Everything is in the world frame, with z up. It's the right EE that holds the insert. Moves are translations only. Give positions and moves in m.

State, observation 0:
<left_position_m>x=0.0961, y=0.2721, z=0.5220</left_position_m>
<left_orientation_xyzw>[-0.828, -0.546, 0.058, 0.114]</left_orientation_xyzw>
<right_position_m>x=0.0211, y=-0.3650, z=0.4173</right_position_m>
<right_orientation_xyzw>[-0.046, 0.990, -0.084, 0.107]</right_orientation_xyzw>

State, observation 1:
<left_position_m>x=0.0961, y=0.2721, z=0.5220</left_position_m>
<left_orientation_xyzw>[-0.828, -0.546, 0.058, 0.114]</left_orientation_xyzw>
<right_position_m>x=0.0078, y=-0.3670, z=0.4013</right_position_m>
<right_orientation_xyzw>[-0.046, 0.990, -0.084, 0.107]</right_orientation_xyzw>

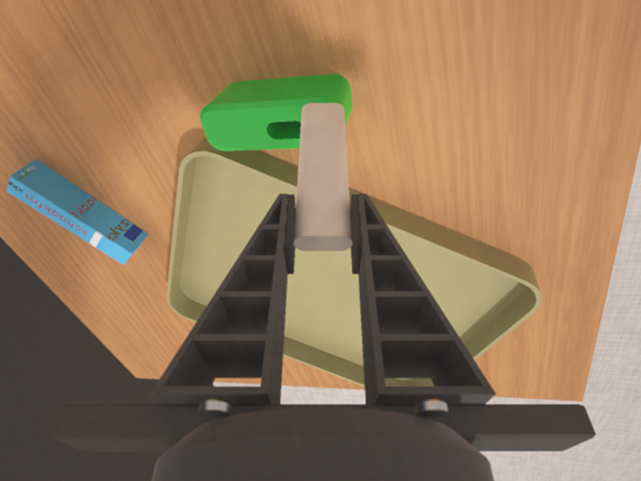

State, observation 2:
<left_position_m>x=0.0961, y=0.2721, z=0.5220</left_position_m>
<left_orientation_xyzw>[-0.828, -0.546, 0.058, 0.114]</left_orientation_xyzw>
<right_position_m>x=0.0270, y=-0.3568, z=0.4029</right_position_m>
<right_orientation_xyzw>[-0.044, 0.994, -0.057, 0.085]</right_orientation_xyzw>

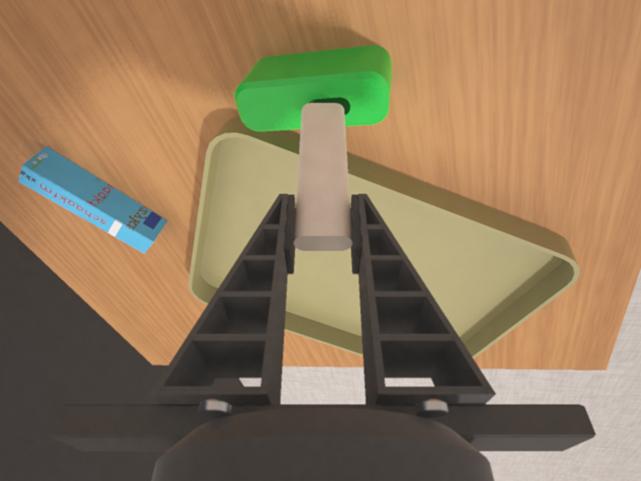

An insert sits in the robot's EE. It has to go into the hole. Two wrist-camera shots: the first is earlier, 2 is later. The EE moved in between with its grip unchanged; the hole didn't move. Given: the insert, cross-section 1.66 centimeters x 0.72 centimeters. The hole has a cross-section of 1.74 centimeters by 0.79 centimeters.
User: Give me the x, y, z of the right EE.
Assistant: x=0.0270, y=-0.3568, z=0.4029
